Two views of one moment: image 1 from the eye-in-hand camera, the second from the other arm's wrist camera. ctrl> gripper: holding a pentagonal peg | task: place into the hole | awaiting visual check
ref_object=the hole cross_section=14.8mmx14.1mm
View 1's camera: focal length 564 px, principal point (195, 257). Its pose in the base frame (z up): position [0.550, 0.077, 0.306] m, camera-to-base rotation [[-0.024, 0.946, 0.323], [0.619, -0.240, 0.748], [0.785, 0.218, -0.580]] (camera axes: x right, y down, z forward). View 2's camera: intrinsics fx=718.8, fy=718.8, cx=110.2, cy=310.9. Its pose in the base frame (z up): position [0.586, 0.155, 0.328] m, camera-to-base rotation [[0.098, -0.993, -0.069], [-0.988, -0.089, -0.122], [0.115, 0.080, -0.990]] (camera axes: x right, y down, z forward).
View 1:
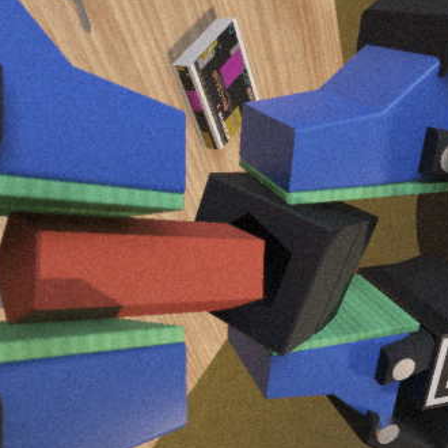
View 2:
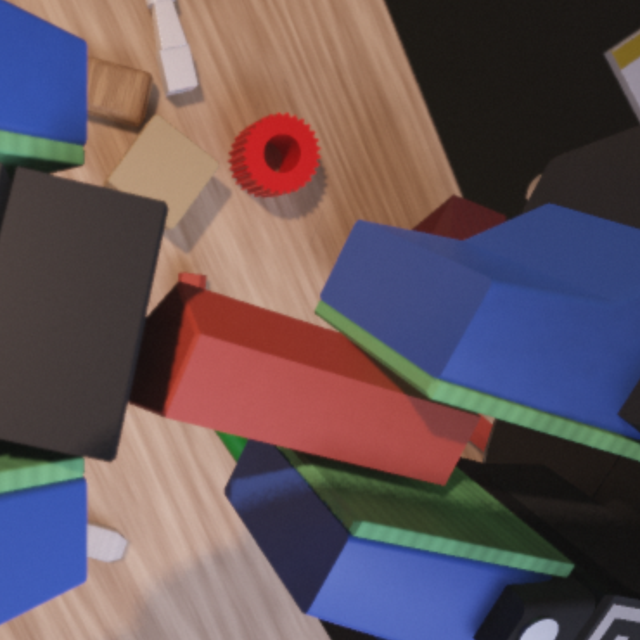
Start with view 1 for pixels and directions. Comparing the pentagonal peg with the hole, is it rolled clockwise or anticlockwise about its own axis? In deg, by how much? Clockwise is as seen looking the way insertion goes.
25° anticlockwise
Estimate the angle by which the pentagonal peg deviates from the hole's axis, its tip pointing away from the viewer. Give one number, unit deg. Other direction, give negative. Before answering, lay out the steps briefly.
Tip at (237, 267)
30 mm back along its center line: (46, 268)
If it were straight, that would be at (98, 311)
The difference has a component of 48.0 px away from the viewer
At about 6.56 px/mm, that's 48.0 / 6.56 = 7.3 mm
Its rear end leans asin(7.3 / 30) = 14° that way, so its tip points toward the viewer
Answer: -14
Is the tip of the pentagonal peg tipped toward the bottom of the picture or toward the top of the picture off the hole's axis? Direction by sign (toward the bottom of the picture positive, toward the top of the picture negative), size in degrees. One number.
12
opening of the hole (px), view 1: (244, 263)
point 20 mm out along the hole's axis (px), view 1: (167, 287)
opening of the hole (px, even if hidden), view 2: (129, 346)
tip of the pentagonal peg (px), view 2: (158, 351)
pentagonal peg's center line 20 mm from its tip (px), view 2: (329, 399)
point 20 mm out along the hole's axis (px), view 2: (338, 393)
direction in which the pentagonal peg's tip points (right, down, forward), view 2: [-0.90, -0.26, -0.36]
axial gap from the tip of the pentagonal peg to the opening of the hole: 2.7 mm
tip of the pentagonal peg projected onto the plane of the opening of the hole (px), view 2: (129, 344)
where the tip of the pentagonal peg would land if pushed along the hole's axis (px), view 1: (245, 264)
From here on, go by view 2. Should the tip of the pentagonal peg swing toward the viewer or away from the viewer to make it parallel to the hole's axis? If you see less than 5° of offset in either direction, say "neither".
away
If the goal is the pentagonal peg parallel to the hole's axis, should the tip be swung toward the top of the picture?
no
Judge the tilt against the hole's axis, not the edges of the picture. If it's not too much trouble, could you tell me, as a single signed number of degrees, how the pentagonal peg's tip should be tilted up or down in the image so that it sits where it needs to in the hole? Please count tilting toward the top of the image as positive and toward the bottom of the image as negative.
-3°
